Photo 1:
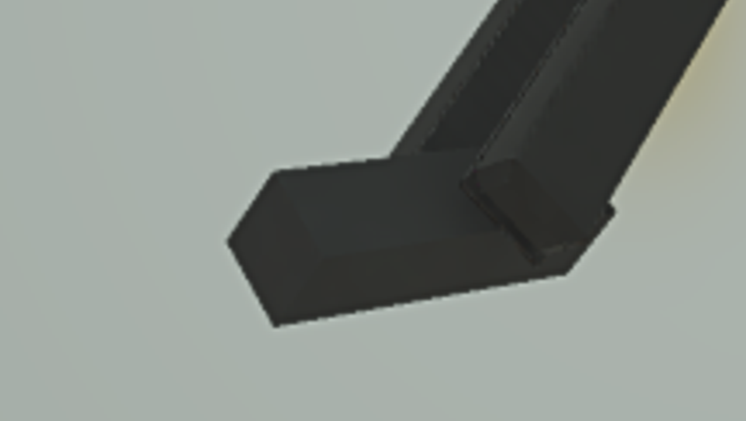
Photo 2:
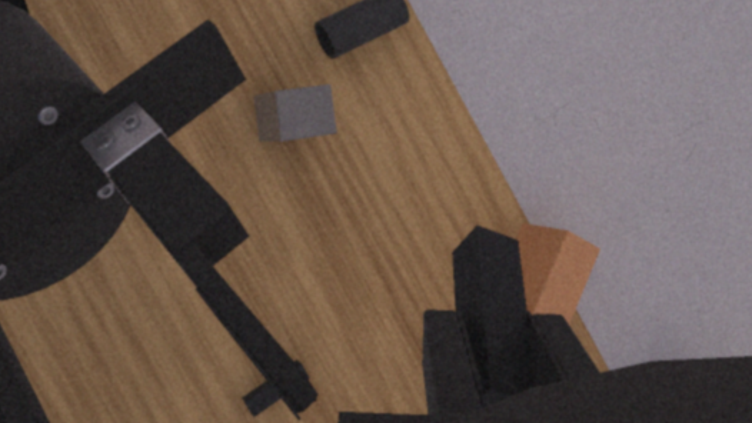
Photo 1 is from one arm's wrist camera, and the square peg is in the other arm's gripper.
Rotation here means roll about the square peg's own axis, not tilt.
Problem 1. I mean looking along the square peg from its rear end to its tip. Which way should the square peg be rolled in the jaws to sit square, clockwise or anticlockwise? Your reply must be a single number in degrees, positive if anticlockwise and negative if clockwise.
27
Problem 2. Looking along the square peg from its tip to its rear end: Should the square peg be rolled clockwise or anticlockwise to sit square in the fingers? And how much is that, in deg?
27 degrees clockwise
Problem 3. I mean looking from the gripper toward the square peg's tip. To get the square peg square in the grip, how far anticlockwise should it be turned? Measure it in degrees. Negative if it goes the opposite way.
27
